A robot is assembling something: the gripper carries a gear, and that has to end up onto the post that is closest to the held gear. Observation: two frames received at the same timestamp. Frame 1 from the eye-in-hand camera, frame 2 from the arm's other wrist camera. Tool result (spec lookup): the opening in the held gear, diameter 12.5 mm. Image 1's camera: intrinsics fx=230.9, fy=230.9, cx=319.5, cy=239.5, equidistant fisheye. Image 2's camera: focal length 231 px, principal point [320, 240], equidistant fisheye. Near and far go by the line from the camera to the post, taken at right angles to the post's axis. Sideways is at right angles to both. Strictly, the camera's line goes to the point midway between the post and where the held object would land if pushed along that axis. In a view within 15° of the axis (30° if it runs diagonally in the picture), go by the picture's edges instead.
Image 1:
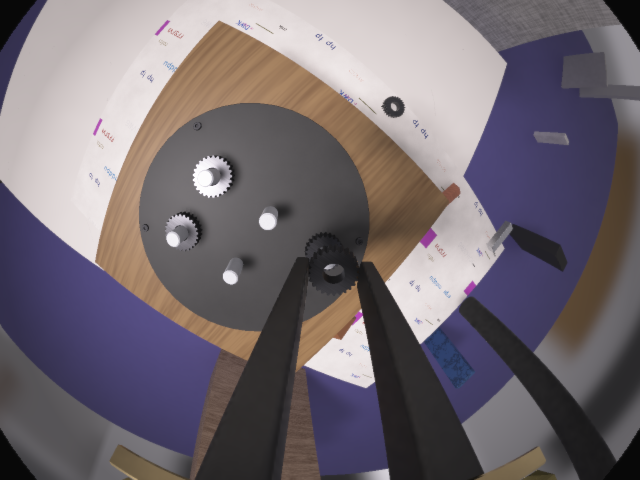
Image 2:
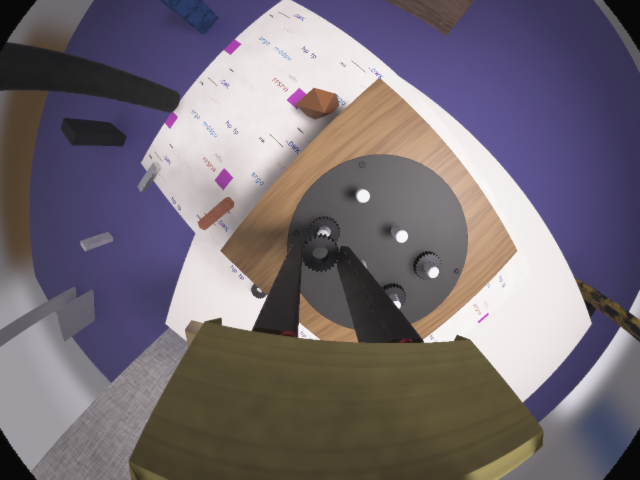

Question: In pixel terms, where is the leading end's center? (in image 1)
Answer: [333, 266]
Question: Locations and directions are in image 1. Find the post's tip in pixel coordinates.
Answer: [328, 262]
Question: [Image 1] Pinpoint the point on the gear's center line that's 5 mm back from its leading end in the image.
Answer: [333, 270]
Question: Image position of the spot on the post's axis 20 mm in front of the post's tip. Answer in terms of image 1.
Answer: [333, 276]
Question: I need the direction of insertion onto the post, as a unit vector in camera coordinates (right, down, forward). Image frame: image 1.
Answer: [-0.13, -0.33, 0.93]
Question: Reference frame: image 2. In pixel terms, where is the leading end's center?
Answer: [319, 250]
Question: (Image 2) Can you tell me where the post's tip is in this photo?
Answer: [322, 236]
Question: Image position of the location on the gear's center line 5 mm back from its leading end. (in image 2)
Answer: [320, 253]
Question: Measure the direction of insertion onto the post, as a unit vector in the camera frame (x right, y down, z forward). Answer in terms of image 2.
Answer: [0.11, -0.25, 0.96]
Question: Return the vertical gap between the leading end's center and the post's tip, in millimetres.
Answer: 19.9 mm
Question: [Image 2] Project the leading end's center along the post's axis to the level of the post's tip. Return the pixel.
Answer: [322, 244]
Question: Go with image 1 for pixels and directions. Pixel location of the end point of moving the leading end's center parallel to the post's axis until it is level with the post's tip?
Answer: [327, 253]
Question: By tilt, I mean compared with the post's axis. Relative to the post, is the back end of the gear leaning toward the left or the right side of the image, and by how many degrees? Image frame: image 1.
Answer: Toward the left side, 9 degrees
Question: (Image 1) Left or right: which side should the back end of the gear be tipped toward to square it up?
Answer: Right
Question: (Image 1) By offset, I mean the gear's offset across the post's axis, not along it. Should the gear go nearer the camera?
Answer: No
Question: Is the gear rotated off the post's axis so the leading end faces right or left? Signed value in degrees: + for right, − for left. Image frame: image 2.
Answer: -9
